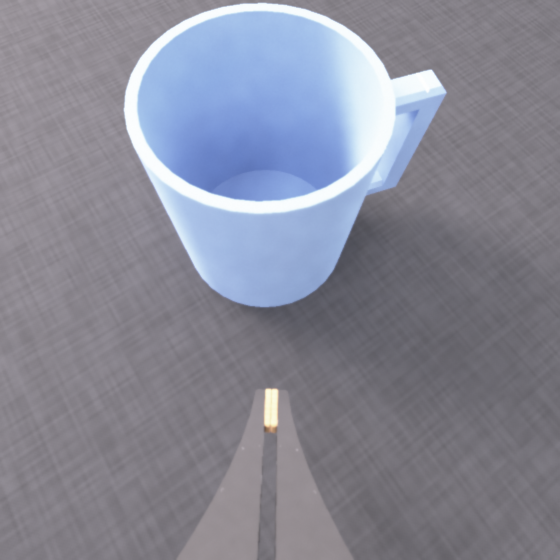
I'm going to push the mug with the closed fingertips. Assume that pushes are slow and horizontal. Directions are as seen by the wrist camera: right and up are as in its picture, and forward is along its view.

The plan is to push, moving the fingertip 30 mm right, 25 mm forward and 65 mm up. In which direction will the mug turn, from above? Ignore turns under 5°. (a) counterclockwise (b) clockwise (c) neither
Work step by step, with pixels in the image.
The push goes from [271, 392] to [344, 223].
In the image, it goes mostly up.
The center of mass is at [276, 188].
The push's line passes right of the center of mass.
Pushing up, right of the center of mass, turns it counterclockwise.
Answer: a
